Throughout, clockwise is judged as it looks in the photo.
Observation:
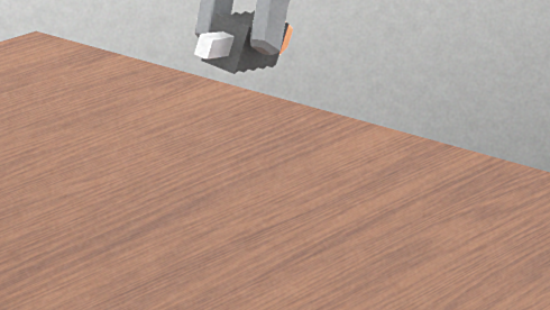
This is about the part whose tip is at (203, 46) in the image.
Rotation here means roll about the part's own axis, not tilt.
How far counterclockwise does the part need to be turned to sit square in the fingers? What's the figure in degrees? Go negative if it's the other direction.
15
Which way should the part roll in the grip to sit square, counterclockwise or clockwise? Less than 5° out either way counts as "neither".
Counterclockwise
